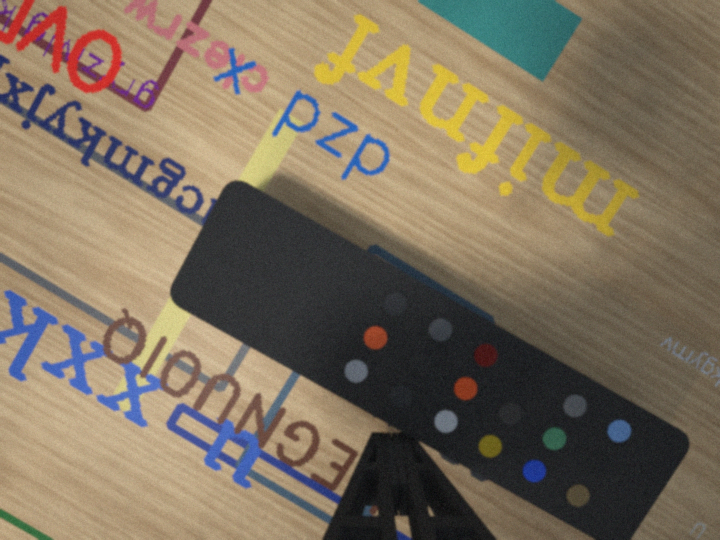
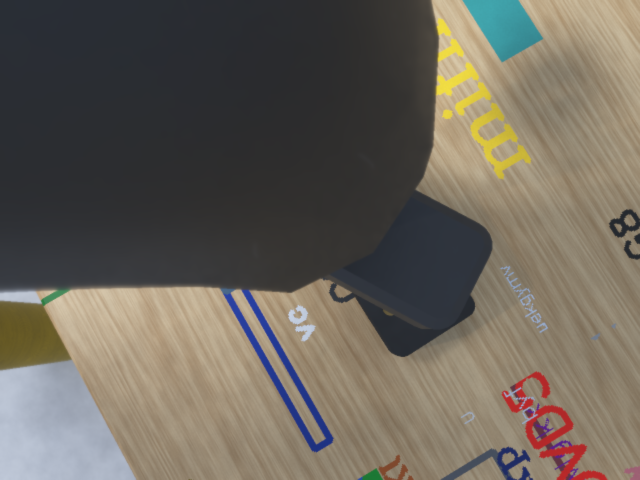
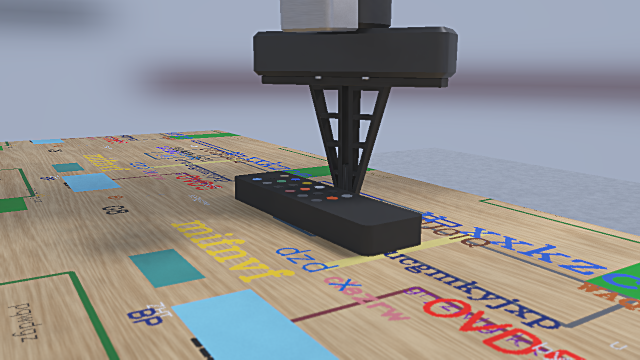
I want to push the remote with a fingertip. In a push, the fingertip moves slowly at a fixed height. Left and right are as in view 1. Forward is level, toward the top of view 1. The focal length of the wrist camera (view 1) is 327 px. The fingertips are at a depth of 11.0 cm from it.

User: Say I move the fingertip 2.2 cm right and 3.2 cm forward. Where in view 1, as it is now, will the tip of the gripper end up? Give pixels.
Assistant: [458, 351]

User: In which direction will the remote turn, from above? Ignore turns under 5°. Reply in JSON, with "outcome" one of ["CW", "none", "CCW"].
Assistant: {"outcome": "CCW"}

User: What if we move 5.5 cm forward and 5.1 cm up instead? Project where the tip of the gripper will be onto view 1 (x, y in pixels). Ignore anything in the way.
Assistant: [419, 312]
